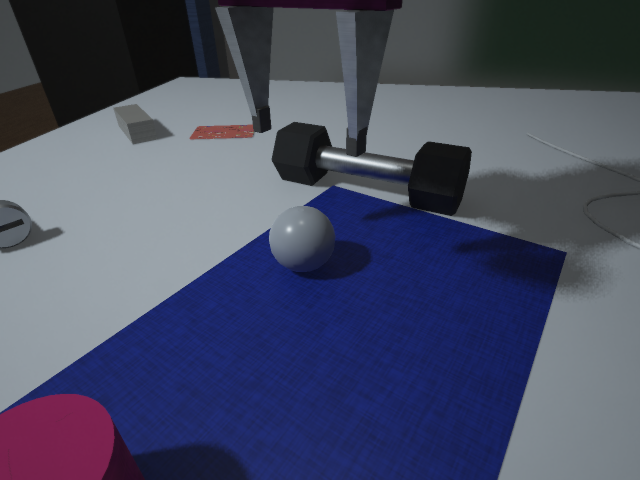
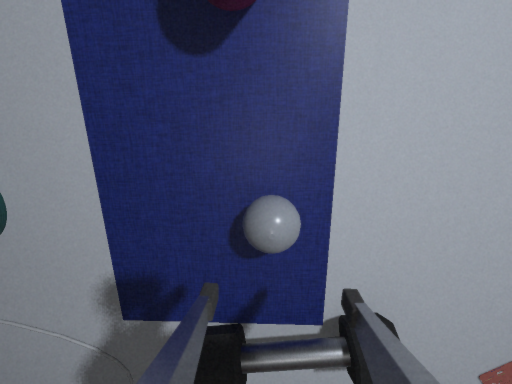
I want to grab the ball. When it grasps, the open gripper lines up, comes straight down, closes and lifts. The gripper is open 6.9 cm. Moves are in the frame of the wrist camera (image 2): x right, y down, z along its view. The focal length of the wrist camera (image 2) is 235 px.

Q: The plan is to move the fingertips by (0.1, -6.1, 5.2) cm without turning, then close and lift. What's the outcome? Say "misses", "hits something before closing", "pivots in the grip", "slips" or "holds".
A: misses

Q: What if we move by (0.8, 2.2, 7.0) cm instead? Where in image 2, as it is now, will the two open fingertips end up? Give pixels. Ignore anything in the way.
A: (240, 282) and (320, 285)

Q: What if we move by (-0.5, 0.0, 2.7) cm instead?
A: (217, 274) and (319, 278)
